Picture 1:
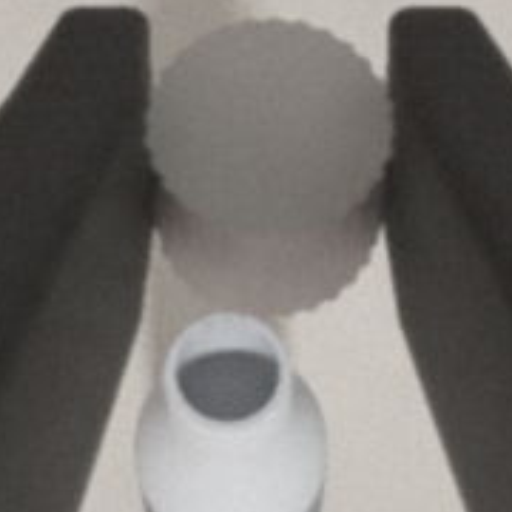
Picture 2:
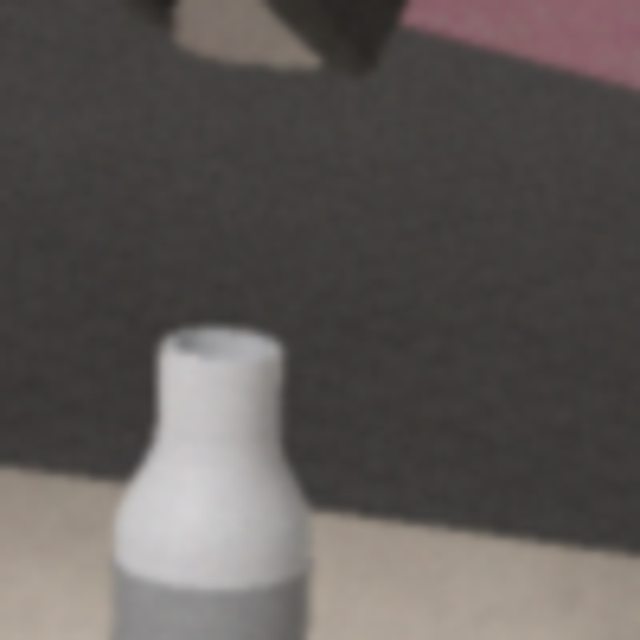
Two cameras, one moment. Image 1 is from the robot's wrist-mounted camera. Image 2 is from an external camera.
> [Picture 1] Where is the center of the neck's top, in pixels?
(227, 371)
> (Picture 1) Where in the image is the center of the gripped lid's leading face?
(268, 212)
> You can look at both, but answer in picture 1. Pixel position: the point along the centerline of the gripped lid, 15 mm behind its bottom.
(269, 132)
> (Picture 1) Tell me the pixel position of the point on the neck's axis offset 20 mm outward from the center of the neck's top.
(225, 298)
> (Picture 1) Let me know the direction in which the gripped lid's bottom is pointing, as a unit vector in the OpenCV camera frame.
[0.00, 0.53, 0.85]
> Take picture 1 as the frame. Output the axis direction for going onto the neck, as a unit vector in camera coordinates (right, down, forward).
[0.00, 0.53, 0.85]
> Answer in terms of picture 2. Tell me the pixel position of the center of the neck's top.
(222, 346)
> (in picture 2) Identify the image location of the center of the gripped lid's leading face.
(265, 47)
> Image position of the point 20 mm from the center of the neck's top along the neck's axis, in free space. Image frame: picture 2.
(228, 187)
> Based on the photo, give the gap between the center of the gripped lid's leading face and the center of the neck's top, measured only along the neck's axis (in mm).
38.1 mm
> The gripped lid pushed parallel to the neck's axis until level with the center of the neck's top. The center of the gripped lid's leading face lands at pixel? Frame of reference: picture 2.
(251, 352)
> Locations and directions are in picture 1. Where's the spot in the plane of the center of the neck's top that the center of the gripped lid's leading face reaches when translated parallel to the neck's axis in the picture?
(266, 365)
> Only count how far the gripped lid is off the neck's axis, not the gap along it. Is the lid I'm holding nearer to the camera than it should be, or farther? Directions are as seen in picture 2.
It's nearer than it should be.
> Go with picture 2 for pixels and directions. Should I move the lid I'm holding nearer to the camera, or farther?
I should move it farther.
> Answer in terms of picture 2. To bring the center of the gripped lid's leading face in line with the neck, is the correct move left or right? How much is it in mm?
Left, 3.5 mm
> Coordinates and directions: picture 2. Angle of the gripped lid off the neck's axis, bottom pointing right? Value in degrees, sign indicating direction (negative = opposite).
0.0
